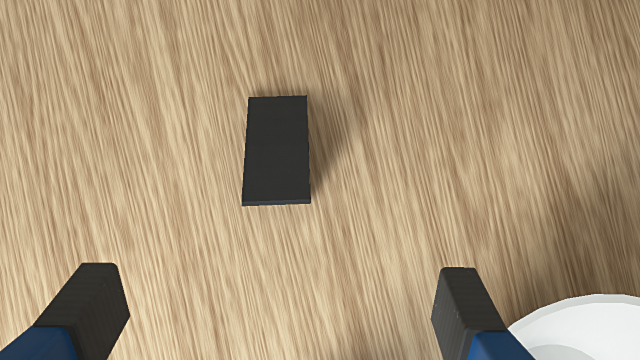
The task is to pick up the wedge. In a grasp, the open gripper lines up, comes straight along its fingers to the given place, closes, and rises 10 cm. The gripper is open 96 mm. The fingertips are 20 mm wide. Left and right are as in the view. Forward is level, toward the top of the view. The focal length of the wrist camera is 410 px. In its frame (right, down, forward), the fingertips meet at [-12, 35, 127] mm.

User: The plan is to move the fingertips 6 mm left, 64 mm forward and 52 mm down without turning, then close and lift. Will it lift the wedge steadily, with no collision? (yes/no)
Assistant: no

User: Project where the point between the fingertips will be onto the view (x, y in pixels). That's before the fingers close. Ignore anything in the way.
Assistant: [276, 118]

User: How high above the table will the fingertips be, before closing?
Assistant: 31 mm
